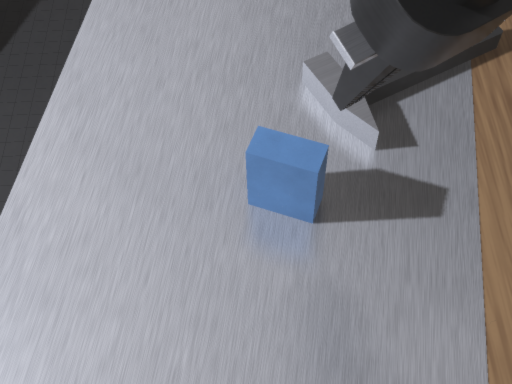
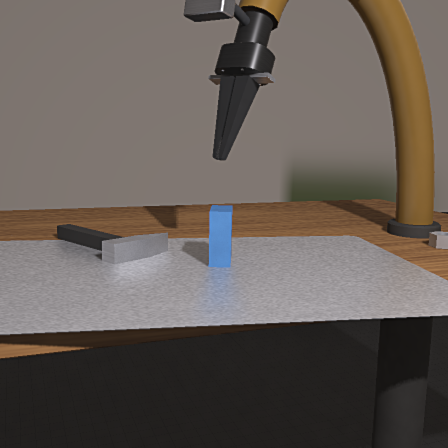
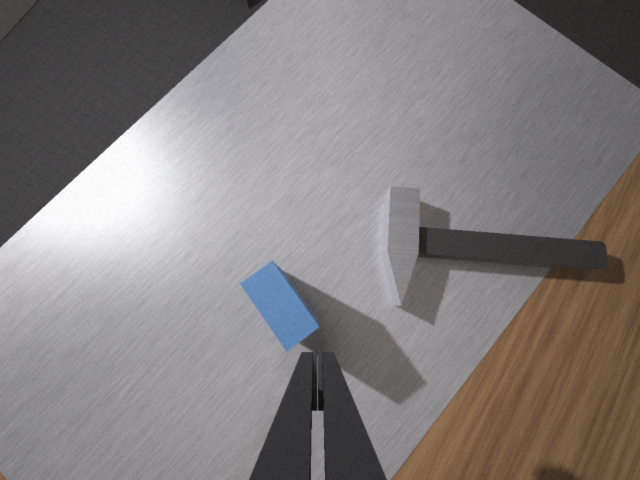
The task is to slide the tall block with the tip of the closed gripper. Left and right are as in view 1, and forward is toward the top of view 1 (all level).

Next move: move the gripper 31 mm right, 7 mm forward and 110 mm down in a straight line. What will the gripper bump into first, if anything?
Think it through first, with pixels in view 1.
Path of the gripper's tip: (344, 100) to (369, 184)
Height above the table: 135 mm to 25 mm
Nothing is in the way.
Answer: Nothing
